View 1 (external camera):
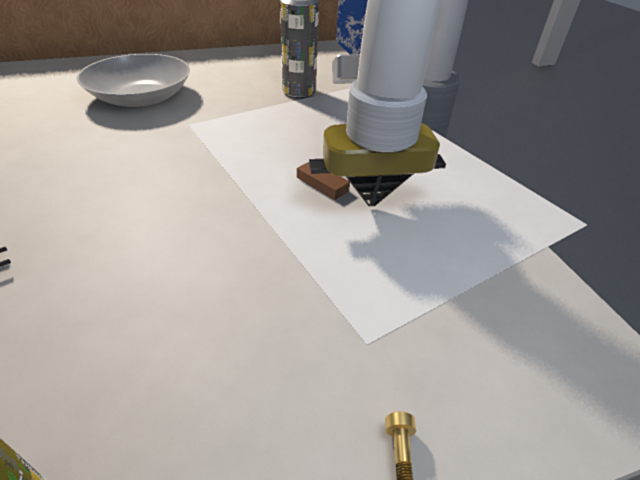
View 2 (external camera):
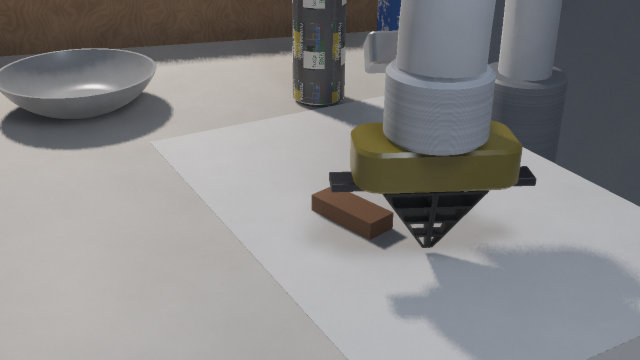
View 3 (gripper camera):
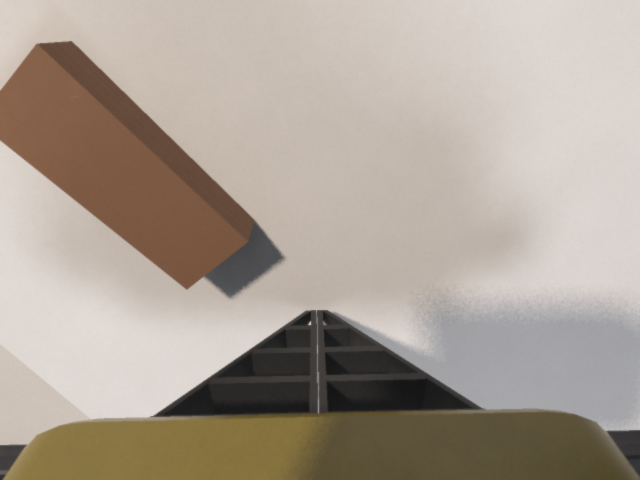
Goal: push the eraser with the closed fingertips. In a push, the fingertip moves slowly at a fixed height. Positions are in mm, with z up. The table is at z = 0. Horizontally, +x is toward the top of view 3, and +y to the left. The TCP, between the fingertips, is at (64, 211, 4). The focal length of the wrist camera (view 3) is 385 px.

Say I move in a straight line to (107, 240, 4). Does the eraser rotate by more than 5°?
Yes.
